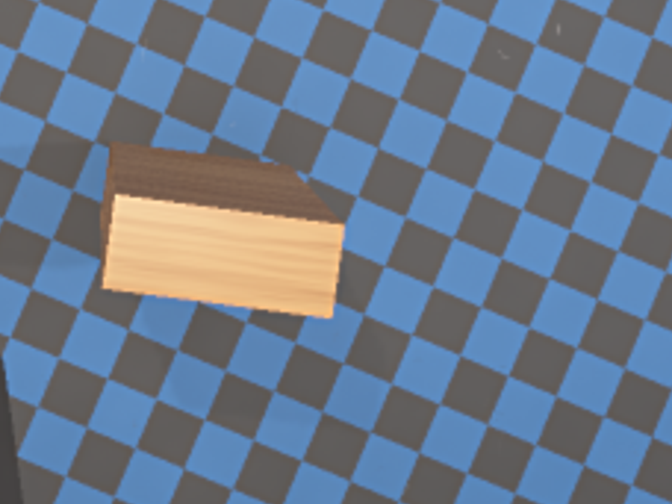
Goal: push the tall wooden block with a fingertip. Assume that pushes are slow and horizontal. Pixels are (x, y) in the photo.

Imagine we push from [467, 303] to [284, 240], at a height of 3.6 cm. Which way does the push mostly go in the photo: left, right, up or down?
left

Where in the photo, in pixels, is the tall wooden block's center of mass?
[207, 218]

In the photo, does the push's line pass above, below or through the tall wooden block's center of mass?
Through it

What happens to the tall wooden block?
It slides along with almost no turn.
